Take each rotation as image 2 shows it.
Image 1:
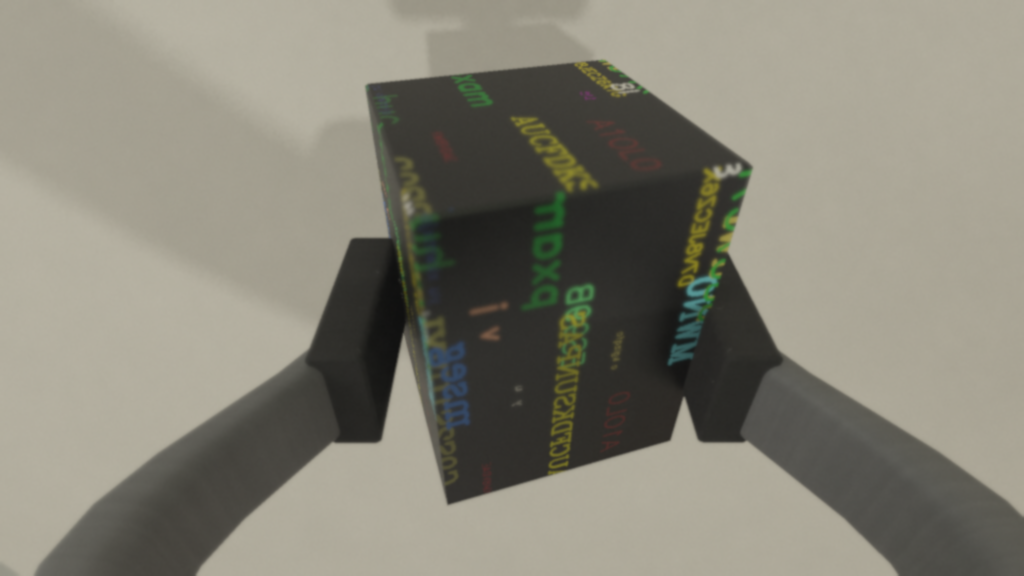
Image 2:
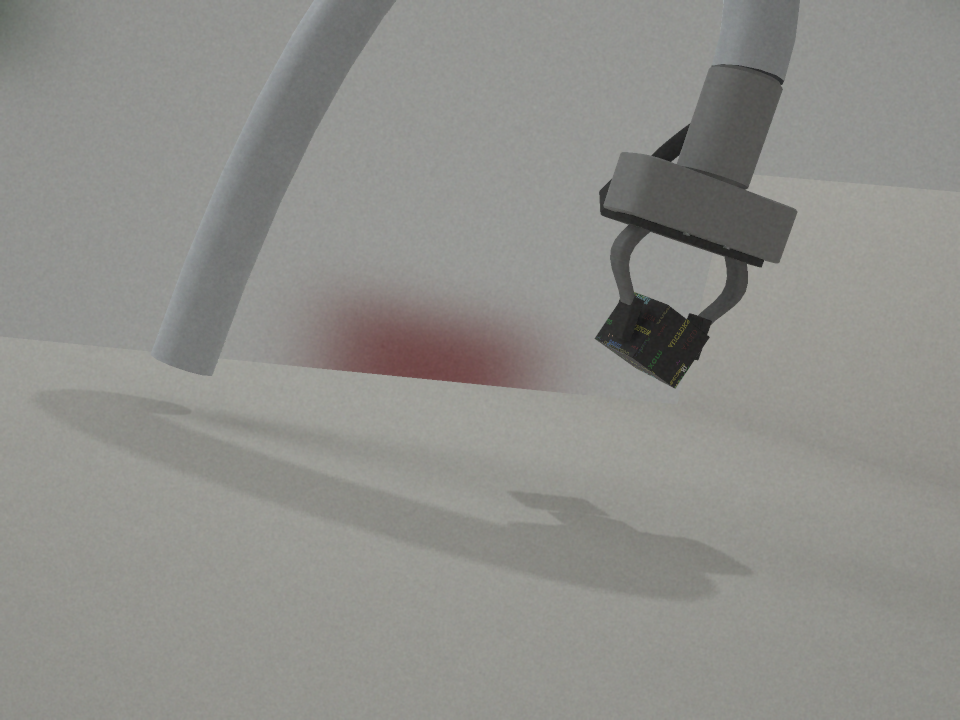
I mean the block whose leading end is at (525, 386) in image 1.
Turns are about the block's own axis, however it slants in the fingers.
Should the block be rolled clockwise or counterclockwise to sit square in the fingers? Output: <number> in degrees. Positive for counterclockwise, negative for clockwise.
+18
